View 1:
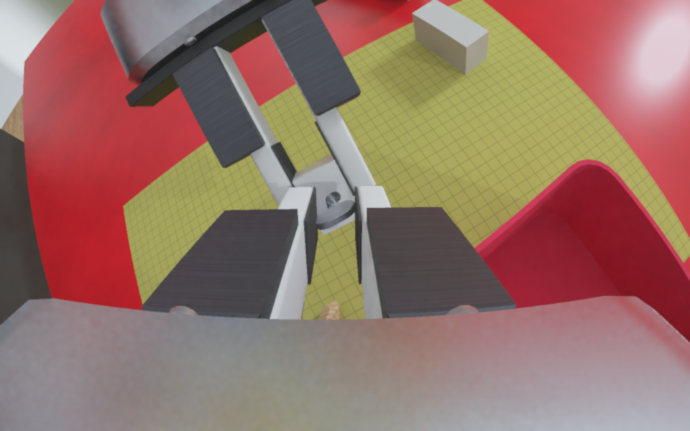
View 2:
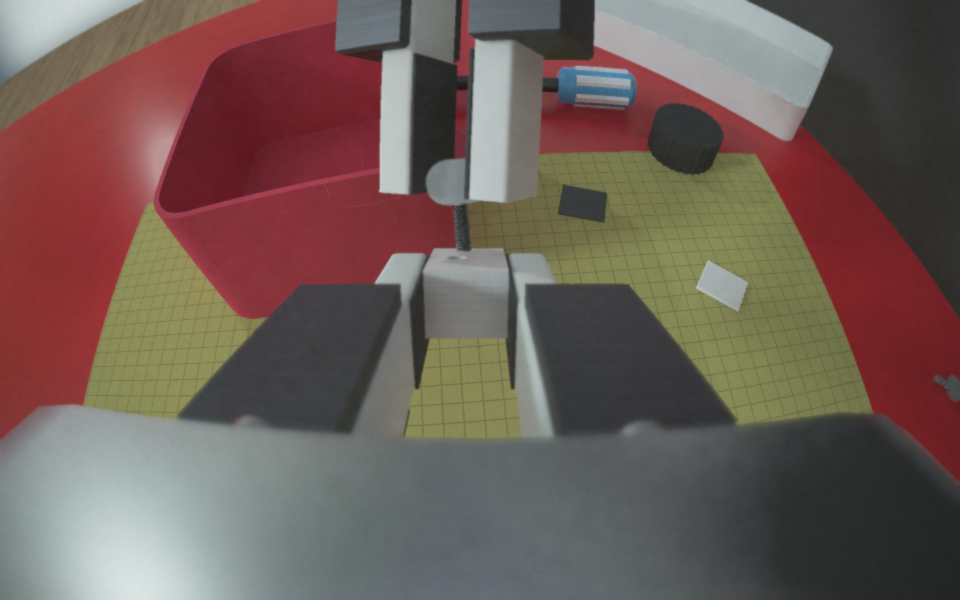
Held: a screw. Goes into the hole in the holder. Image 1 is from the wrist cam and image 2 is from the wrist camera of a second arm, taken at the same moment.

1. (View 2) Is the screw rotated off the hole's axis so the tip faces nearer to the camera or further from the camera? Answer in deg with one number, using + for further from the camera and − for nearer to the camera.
-3
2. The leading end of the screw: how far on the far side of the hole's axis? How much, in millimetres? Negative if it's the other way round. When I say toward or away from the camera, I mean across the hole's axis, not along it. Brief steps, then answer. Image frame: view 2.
View 2: tip at [464, 251], hole at [456, 257]
View 1: tip at [330, 199], hole at [334, 197]
Let g be the gap along the axis, d the offset away from view 2's camera, and s the offset to the right in view 2
s ≈ 1.8 mm
In view 2 it looks 1.6 mm out along the axis: 0.98 g + 0.2 d = 1.6
In view 1 it looks 0.7 mm out along the axis: 0.3 g + 0.86 d + 0.41 s = 0.7
Solving: g = 1.8 mm, d = -0.7 mm
=> -0.7
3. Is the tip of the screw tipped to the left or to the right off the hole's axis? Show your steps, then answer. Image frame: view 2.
Tip at [464, 251]
20 mm back along its center line: [457, 169]
If it were straight, that would be at [463, 169]
The difference has a component of 6.4 px to the left
At about 4.19 px/mm, that's 6.4 / 4.19 = 1.5 mm
Its rear end leans asin(1.5 / 20) = 4° that way, so its tip points to the right
=> Right
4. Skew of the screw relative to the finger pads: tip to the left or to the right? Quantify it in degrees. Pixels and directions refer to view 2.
8° right
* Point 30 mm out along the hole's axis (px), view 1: [337, 225]
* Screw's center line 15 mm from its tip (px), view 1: [334, 212]
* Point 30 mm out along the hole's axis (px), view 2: [455, 135]
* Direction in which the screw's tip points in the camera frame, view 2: [0.08, 0.97, 0.24]
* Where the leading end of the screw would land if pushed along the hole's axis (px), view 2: [464, 258]
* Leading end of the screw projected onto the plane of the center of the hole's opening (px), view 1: [330, 197]
